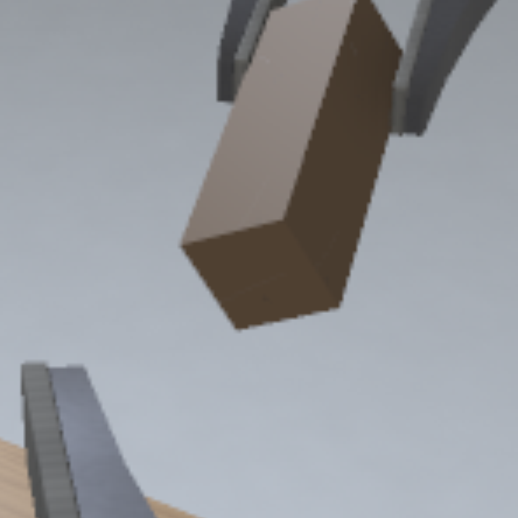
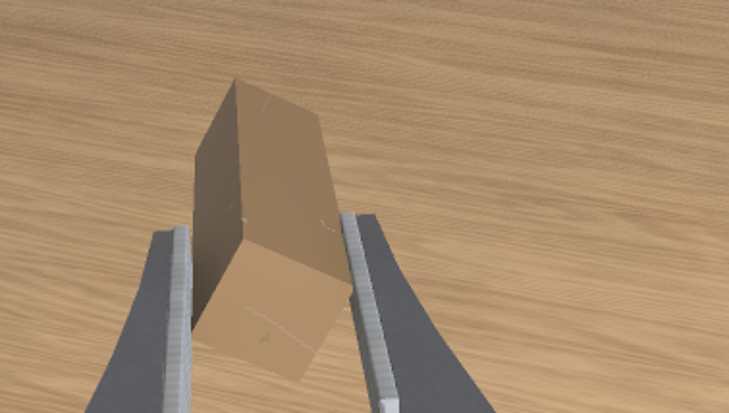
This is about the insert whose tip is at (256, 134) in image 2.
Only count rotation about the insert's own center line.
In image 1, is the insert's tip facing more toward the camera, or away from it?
Toward

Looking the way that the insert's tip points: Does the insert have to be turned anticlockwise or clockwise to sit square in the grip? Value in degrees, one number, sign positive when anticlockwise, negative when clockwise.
+31

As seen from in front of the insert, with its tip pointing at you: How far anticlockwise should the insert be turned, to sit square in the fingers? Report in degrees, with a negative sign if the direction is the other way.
-31

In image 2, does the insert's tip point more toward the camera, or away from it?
Away
